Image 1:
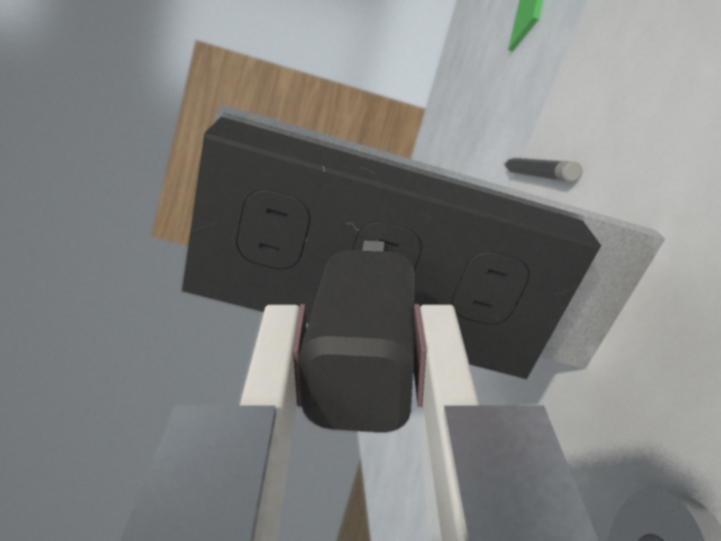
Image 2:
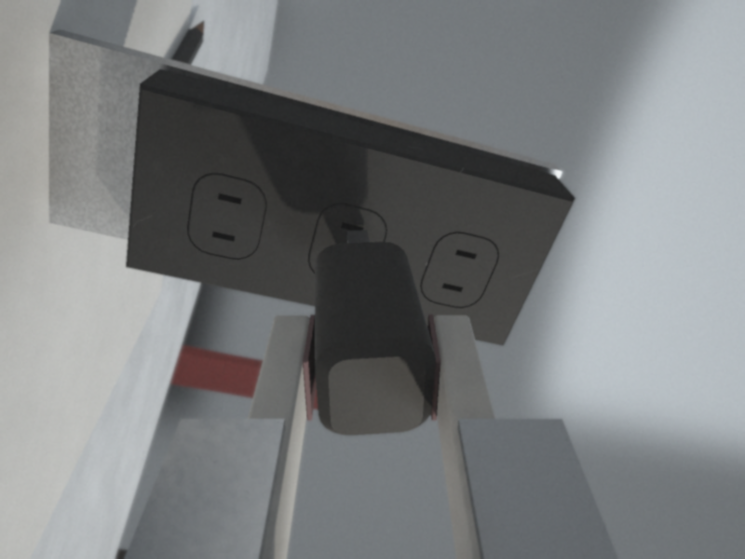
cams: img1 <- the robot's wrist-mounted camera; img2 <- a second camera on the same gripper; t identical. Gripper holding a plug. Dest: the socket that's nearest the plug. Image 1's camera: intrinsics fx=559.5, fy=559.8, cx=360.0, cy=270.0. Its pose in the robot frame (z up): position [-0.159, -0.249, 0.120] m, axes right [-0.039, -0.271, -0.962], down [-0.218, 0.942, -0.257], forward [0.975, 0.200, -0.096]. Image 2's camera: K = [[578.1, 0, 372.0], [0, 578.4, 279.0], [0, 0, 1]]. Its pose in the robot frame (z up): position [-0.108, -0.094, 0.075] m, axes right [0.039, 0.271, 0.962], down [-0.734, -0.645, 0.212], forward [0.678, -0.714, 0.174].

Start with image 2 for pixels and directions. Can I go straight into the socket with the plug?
Not yet. Tilt the plug's tail end 3° left, pivoting on its tip. Roll it 16° clockwise, as seen from its tail end. Shift the plug 3.1 mm left and 1.0 mm toward the camera. Then guide it straight in.
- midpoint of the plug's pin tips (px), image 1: [373, 260]
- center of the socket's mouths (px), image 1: [383, 261]
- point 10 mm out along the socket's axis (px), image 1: [383, 276]
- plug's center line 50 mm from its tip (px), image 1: [360, 353]
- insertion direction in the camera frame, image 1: [0.04, -0.49, 0.87]
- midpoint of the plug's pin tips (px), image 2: [357, 250]
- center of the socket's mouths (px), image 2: [347, 245]
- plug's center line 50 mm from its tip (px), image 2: [370, 352]
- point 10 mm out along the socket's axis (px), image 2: [347, 261]
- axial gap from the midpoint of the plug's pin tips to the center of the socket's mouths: 1.5 mm
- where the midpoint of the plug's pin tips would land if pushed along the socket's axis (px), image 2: [357, 248]
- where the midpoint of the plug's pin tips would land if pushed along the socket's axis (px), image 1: [374, 258]

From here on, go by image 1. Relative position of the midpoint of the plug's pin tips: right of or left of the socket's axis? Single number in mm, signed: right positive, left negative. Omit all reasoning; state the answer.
-3.1

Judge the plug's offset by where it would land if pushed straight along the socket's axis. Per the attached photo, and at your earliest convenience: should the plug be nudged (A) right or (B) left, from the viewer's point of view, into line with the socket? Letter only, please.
A

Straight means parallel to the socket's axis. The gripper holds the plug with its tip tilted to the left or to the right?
The tip is tilted to the right.
